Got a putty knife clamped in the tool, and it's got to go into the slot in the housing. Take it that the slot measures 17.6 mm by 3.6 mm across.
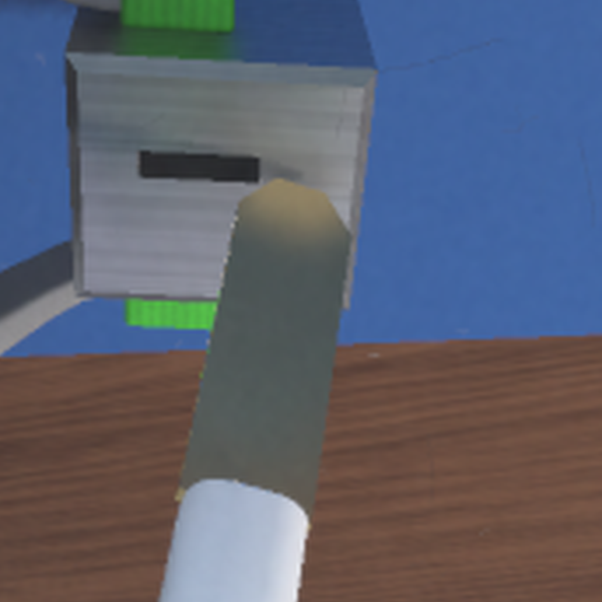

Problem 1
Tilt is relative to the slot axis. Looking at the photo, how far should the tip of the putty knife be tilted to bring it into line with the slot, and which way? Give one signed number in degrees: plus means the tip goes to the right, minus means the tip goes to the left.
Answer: -9°
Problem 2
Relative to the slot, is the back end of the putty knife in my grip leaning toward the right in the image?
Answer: No
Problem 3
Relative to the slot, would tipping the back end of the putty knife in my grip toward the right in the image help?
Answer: Yes
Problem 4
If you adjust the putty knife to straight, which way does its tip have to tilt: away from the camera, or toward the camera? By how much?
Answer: Away from the camera, 15 degrees
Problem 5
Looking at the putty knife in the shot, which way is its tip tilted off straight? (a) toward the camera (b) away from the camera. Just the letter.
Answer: a
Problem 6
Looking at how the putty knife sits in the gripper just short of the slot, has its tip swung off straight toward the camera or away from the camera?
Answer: Its tip has swung 15° toward the camera.
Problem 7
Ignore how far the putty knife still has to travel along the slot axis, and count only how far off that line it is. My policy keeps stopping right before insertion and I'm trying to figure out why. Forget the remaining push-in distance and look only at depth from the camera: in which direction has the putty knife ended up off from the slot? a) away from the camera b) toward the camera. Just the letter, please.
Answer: a
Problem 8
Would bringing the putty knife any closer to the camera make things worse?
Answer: No
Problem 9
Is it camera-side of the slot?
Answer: No.
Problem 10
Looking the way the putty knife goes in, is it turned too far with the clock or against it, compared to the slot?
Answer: With it
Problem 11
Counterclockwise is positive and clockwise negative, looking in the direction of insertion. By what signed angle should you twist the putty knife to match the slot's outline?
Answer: +12°
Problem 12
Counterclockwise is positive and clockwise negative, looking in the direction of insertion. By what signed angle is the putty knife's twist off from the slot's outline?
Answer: -12°
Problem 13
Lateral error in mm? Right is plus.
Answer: 14.3 mm
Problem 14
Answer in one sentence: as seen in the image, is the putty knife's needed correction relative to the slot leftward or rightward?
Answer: Its needed correction is leftward.
